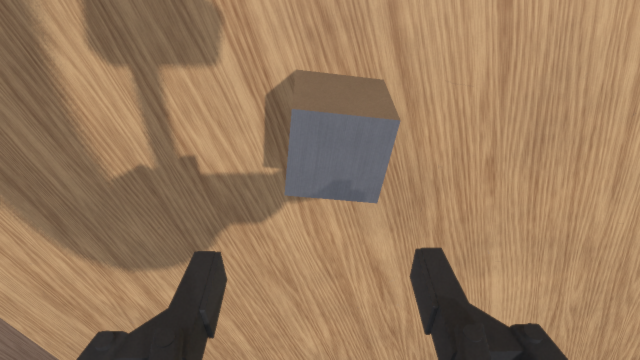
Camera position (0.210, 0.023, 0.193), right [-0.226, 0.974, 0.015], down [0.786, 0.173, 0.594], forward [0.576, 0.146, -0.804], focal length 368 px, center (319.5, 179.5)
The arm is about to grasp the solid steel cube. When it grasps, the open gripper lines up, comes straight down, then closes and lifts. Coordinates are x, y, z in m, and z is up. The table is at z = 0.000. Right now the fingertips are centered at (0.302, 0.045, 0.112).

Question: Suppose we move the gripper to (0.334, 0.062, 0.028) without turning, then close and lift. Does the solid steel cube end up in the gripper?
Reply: No

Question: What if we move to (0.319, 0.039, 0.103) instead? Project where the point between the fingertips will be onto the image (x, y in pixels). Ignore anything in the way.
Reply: (291, 271)
